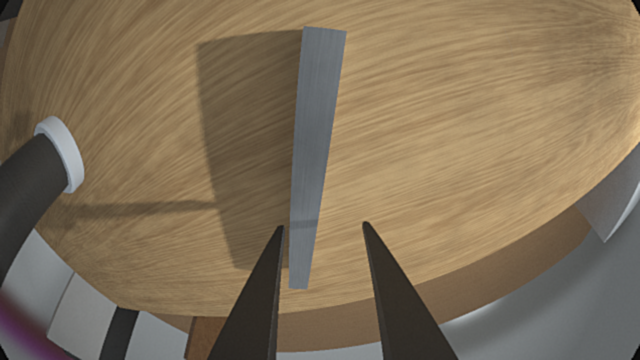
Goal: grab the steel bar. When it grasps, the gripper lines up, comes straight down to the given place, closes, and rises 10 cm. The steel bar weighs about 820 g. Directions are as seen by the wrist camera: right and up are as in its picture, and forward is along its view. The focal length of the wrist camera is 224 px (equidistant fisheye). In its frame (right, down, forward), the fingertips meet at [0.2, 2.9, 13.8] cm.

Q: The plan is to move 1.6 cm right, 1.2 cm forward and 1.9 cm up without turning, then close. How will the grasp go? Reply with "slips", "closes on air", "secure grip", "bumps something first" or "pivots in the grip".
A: bumps something first
